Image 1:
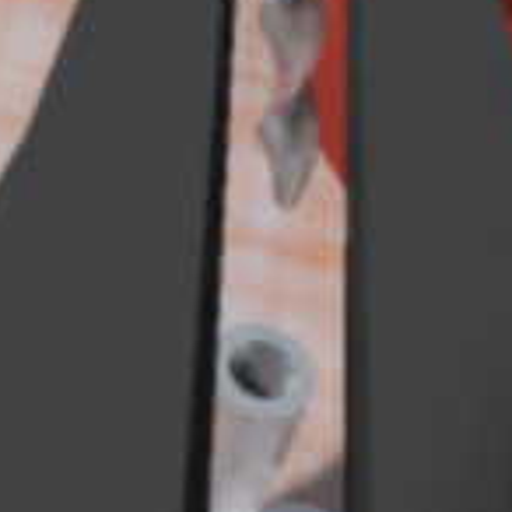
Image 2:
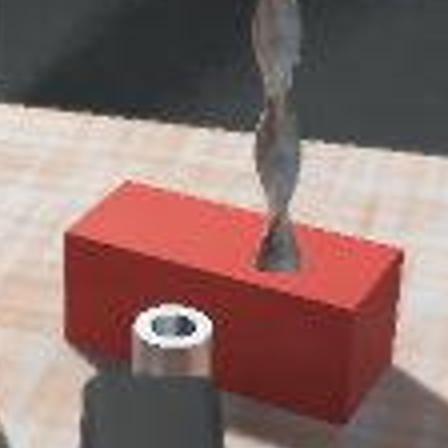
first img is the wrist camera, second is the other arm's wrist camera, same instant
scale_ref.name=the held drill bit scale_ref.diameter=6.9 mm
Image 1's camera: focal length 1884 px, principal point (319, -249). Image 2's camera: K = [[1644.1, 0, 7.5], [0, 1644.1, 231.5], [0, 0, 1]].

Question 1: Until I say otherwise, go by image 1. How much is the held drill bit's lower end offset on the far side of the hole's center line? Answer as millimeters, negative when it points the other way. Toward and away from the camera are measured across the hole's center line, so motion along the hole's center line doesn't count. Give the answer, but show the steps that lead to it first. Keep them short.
Image 1: lower end at (286, 184), hole at (262, 369)
Image 2: lower end at (278, 270), hole at (173, 326)
Let g be the gap along the axis, d the offset away from image 1's camera, and s the offset to the right in image 1
s ≈ -5.0 mm
In image 1 it looks 18.0 mm out along the axis: 0.65 g + 0.76 d + 0.01 s = 18.0
In image 2 it looks 8.6 mm out along the axis: 0.85 g - 0.22 d - 0.48 s = 8.6
Solving: g = 11.0 mm, d = 14.3 mm
Final answer: 14.3
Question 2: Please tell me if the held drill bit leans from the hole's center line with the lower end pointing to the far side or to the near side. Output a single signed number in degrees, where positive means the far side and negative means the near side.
9
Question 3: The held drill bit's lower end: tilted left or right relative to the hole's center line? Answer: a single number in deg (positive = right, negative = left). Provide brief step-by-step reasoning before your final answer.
Lower end at (286, 184)
20 mm back along its center line: (289, 55)
If it were straight, that would be at (340, 49)
The difference has a component of 43.8 px left
At about 10.06 px/mm, that's 43.8 / 10.06 = 4.4 mm
Its back end leans asin(4.4 / 20) = 13° that way, so its lower end points right
Final answer: 13
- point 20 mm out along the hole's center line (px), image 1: (317, 240)
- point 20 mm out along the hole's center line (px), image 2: (176, 209)
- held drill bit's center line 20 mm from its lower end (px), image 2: (277, 135)
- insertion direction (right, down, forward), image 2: [0.02, 0.88, 0.48]
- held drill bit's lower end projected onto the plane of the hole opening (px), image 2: (274, 334)
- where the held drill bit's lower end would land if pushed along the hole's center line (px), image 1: (258, 253)
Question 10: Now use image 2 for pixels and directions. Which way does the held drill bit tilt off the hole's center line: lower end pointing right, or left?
right
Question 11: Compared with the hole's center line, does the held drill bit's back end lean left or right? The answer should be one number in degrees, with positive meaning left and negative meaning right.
3
